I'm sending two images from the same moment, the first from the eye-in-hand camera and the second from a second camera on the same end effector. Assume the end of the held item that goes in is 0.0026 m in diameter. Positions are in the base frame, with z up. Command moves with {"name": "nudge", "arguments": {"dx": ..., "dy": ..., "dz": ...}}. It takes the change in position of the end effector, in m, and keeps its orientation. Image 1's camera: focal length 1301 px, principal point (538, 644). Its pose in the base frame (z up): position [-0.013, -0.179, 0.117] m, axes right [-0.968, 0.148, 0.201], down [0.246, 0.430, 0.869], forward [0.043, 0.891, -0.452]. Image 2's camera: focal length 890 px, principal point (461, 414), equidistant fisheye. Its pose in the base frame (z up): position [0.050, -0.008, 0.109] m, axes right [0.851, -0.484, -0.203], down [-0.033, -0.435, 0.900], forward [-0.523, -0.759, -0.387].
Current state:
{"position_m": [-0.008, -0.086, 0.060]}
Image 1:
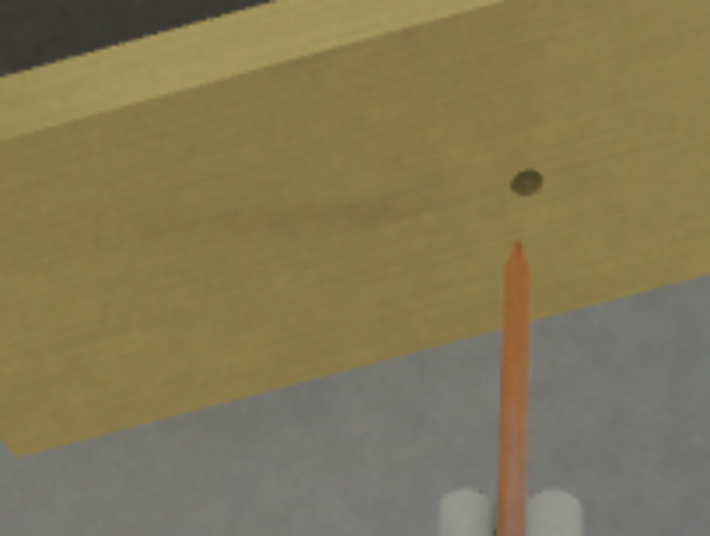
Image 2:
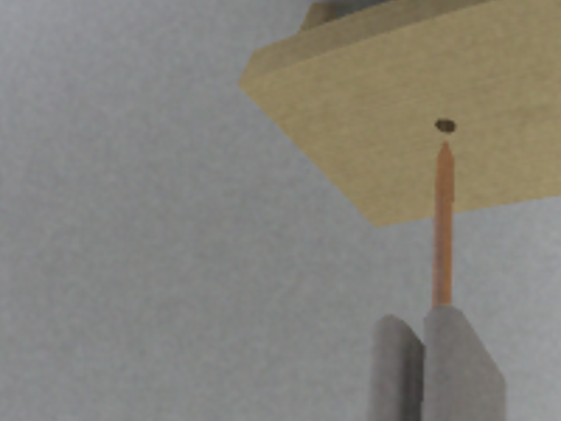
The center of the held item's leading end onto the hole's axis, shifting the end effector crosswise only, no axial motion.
{"name": "nudge", "arguments": {"dx": -0.002, "dy": -0.002, "dz": 0.000}}
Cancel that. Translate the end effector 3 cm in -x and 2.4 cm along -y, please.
{"name": "nudge", "arguments": {"dx": -0.030, "dy": -0.024, "dz": 0.000}}
